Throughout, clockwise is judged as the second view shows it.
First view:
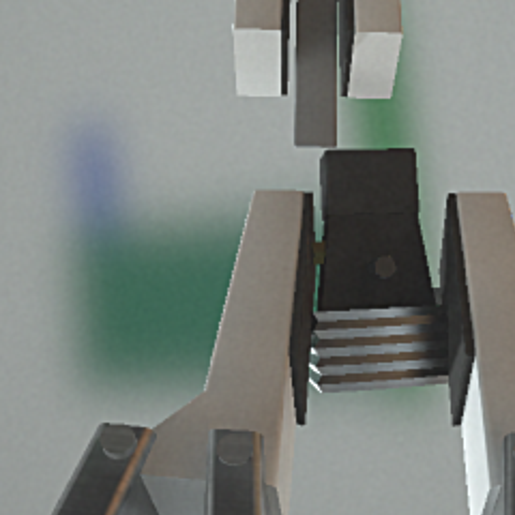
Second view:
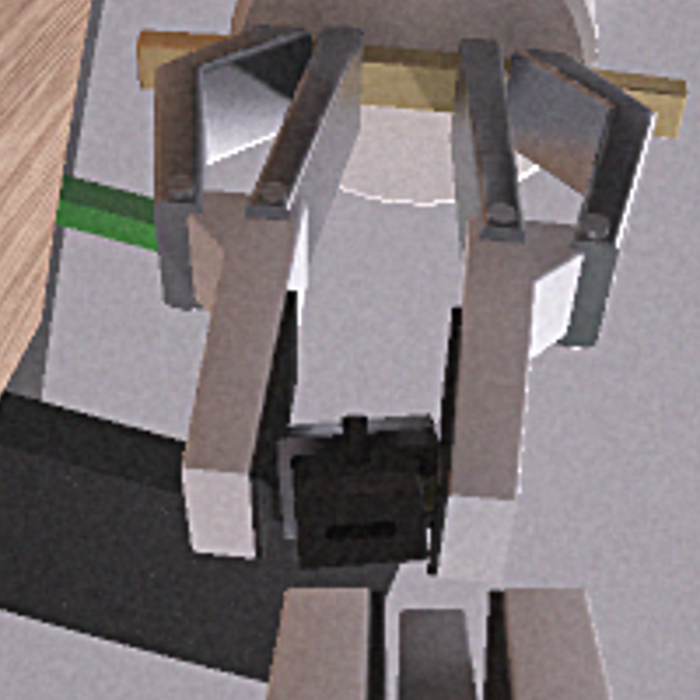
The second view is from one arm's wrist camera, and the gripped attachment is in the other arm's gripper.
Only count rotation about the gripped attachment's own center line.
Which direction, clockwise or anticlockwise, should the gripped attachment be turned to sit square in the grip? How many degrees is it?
10° clockwise
